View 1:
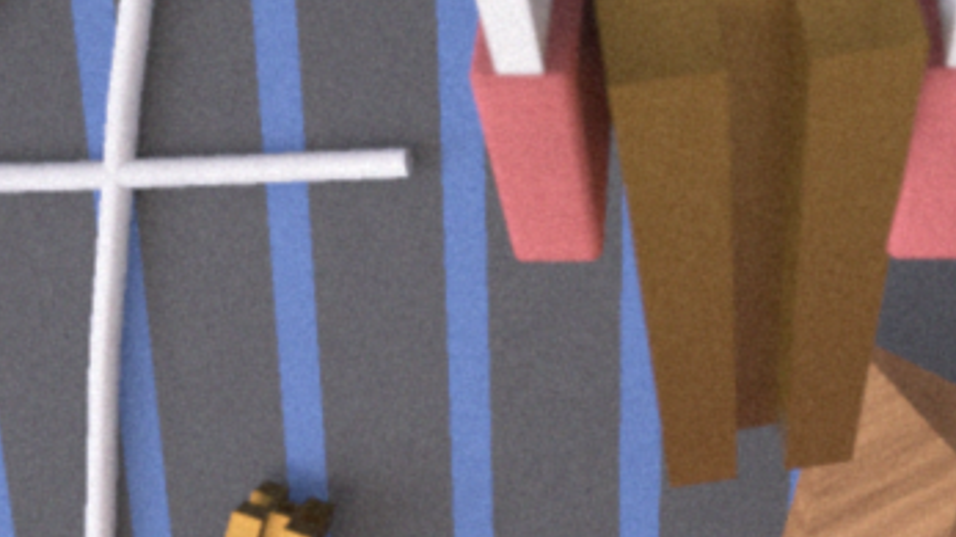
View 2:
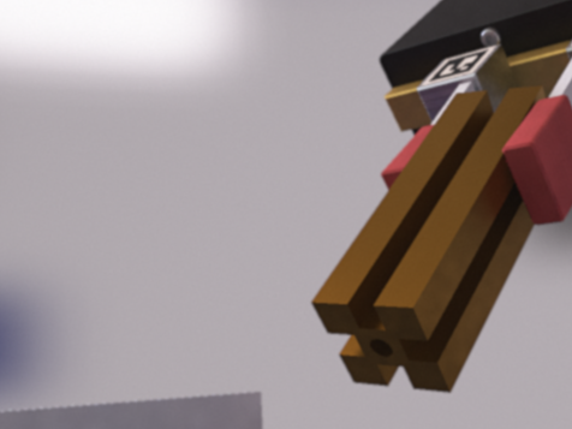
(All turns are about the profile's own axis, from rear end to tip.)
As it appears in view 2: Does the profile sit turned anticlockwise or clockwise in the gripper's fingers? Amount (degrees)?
Clockwise, 9°

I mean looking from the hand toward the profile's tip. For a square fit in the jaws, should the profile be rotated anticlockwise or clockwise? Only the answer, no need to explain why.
Clockwise
